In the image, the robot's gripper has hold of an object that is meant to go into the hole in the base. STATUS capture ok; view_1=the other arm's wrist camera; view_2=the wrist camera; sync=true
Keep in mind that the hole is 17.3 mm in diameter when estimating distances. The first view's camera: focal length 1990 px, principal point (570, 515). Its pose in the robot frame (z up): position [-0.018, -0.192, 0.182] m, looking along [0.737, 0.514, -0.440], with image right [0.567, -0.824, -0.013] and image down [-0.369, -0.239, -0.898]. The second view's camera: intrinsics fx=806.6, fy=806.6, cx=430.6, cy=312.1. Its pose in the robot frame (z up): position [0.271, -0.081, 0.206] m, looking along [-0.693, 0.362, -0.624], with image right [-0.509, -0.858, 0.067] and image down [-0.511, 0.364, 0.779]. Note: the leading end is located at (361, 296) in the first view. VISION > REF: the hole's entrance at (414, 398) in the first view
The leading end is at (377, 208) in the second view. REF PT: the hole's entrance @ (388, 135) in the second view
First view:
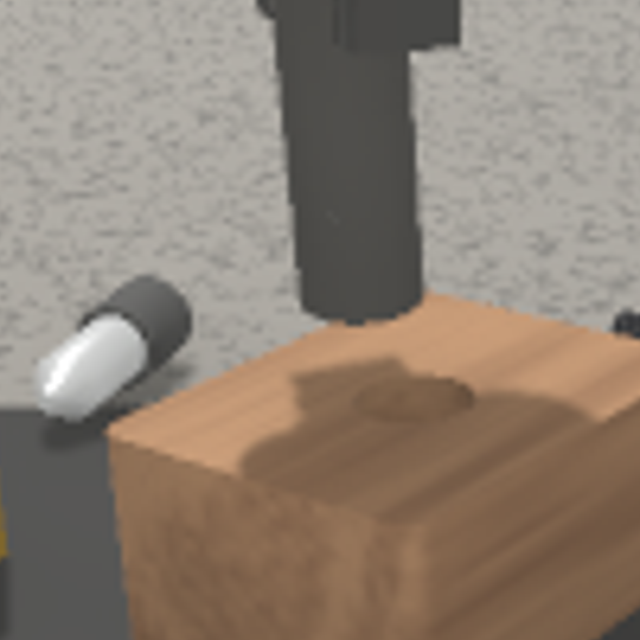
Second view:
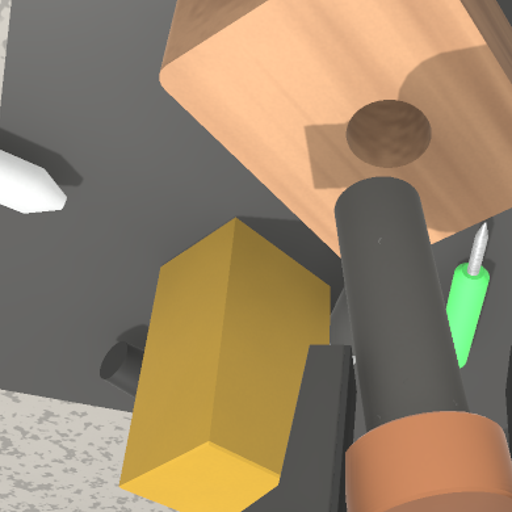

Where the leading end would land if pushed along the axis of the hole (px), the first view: (368, 398)
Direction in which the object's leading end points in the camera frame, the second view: [-0.18, -0.80, 0.57]
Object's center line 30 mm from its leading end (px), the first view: (345, 85)
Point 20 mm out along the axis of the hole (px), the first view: (407, 261)
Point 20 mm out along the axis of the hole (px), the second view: (392, 203)
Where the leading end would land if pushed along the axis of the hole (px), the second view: (375, 157)
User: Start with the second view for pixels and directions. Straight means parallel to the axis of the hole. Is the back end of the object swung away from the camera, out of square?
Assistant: Yes
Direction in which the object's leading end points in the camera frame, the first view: [0.01, 0.84, 0.54]
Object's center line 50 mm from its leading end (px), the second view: (420, 433)
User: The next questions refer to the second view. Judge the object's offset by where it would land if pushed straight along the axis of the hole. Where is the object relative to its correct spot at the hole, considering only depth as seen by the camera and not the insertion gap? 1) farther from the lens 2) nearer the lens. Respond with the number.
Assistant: 1
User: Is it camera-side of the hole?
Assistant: No.
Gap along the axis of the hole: 15 mm
